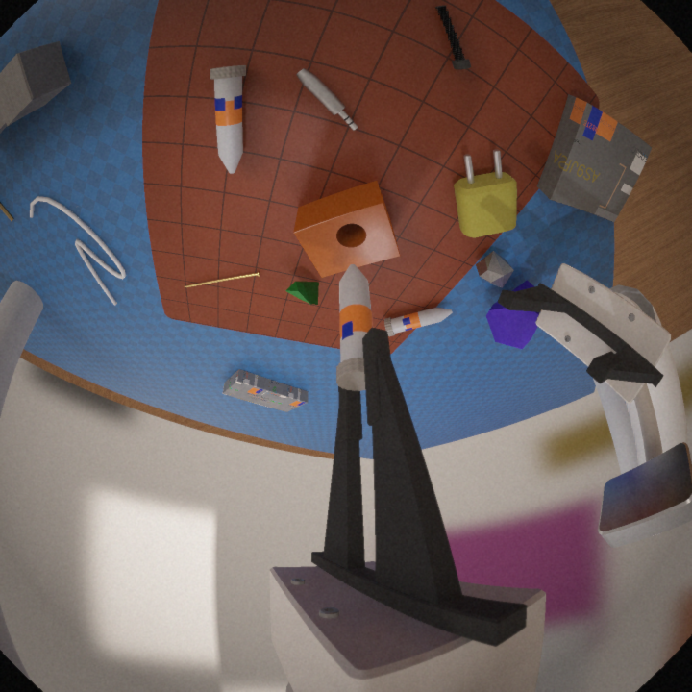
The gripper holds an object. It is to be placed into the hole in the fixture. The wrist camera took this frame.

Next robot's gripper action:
It's lined up and straight, so push it straight in.
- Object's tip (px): (352, 266)
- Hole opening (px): (351, 235)
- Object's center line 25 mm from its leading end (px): (355, 303)
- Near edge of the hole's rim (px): (350, 223)
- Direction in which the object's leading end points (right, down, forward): [-0.01, -0.84, 0.54]
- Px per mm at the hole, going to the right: 1.7
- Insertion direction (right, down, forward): [-0.01, -0.84, 0.54]
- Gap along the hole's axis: 26.9 mm
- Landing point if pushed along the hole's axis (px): (350, 235)
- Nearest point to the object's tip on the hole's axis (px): (353, 266)
